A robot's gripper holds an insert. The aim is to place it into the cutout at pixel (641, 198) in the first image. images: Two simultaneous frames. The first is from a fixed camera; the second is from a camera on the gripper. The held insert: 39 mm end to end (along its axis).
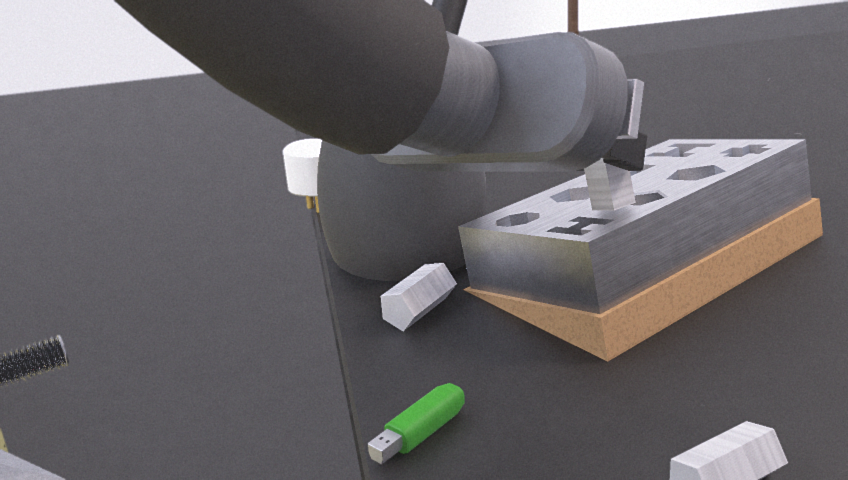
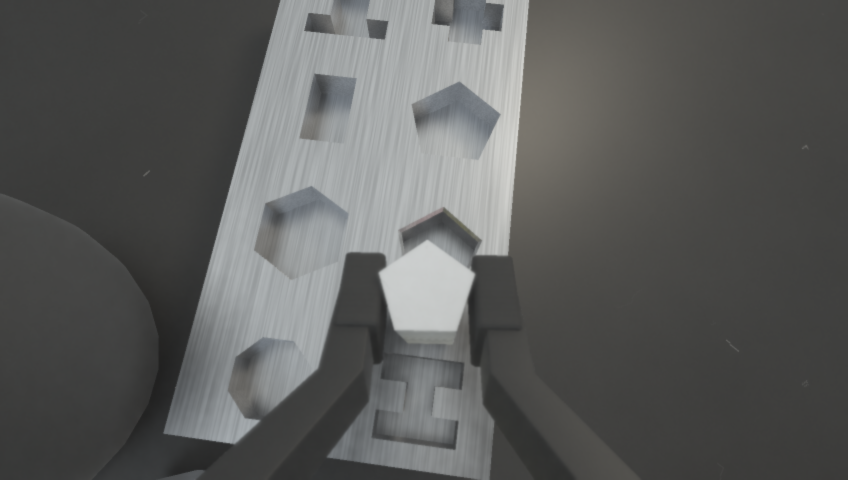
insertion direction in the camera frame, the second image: [0.00, 0.29, 0.96]
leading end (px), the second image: (430, 313)
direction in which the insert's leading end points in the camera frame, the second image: [0.04, 0.29, 0.96]
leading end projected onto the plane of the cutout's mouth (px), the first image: (614, 210)
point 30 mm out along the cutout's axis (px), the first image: (632, 140)
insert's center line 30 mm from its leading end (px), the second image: (427, 295)
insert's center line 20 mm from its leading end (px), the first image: (606, 166)
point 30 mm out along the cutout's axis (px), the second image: (441, 217)
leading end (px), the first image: (613, 204)
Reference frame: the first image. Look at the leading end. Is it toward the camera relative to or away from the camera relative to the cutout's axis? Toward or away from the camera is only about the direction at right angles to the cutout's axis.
toward
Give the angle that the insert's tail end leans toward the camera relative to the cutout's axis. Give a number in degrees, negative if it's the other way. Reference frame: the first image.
-1
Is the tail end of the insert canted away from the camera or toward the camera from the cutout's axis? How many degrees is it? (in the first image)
away, 1 degree
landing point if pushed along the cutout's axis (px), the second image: (430, 314)
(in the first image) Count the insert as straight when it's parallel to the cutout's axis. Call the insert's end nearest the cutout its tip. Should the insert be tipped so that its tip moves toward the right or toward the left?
Its tip should move toward the left.
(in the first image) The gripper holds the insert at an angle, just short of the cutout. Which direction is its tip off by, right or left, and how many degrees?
Right, 2 degrees
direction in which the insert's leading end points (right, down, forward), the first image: [0.23, 0.95, 0.23]
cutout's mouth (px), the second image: (438, 248)
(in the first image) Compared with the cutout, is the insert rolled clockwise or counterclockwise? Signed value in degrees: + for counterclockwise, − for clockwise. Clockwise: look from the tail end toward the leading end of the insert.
6
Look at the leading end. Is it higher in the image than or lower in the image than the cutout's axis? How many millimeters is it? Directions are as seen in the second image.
lower, 20.8 mm
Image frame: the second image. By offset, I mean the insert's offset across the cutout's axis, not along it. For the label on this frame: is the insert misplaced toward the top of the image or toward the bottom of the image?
Bottom
